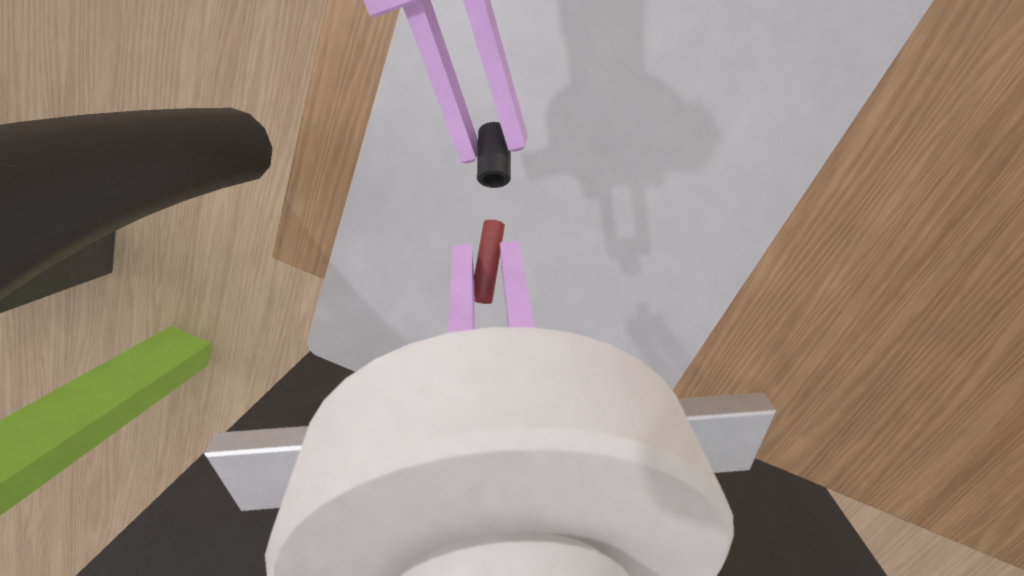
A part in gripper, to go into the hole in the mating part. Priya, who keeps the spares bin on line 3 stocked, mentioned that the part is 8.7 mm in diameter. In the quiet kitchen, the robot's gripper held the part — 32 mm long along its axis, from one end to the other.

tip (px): [494, 224]
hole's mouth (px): [493, 179]
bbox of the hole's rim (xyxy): [482, 173, 504, 185]
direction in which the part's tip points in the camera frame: [0.15, -0.95, 0.29]
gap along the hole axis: 23.1 mm
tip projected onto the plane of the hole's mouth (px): [494, 173]

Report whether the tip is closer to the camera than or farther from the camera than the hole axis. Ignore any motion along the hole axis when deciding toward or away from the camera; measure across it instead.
closer

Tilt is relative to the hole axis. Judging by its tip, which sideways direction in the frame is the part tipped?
Right

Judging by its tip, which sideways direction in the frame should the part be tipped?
Left

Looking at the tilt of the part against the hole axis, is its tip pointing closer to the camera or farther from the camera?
closer
